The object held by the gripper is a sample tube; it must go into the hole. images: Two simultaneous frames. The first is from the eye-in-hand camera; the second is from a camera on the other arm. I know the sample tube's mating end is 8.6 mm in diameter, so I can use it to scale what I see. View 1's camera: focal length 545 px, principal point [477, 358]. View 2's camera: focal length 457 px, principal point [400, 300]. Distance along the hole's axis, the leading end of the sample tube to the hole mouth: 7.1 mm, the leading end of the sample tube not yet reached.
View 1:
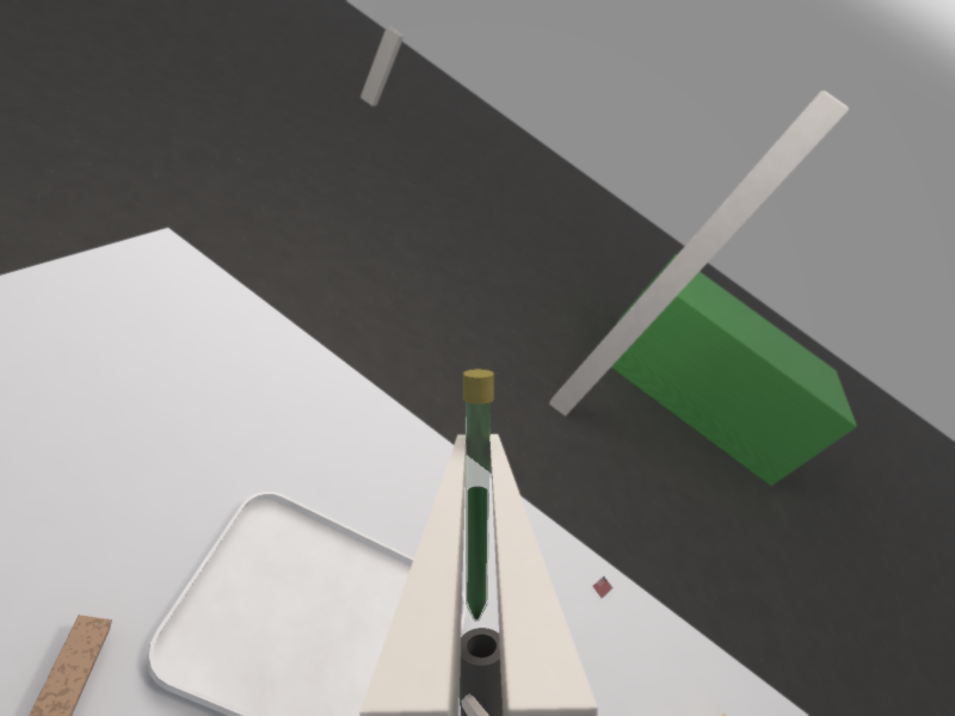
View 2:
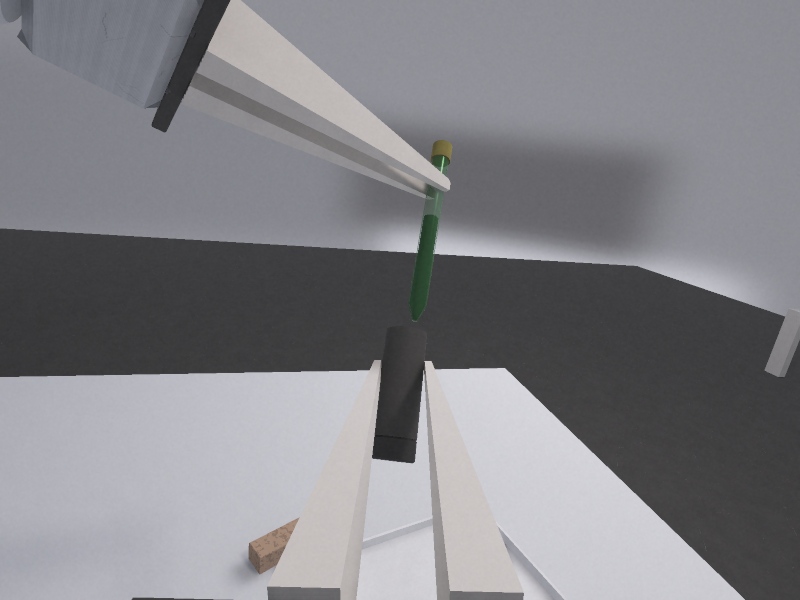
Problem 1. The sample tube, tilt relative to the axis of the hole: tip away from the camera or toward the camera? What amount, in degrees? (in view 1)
Toward, 2°
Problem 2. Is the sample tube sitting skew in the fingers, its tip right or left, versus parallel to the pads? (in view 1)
Left
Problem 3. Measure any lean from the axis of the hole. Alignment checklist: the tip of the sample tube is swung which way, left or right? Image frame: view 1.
left
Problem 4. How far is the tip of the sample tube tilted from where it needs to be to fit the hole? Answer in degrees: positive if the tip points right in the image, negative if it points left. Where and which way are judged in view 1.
-2°
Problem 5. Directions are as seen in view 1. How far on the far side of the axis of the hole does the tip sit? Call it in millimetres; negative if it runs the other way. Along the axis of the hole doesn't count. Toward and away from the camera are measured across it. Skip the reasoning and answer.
5.3
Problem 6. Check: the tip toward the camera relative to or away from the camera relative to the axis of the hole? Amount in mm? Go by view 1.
Away, 5.3 mm
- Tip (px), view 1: [476, 620]
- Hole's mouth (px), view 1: [481, 645]
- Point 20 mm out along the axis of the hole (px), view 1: [480, 601]
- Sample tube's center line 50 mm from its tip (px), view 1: [477, 501]
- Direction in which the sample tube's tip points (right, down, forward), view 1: [-0.01, 0.97, 0.24]
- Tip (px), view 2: [414, 321]
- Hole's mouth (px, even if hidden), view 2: [406, 332]
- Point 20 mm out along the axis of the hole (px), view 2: [411, 290]
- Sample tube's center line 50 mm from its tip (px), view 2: [429, 225]
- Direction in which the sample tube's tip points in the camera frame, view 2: [-0.16, 0.92, -0.34]
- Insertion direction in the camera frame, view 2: [-0.11, 0.93, -0.35]
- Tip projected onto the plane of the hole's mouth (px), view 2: [413, 336]
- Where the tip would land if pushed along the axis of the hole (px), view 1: [476, 635]
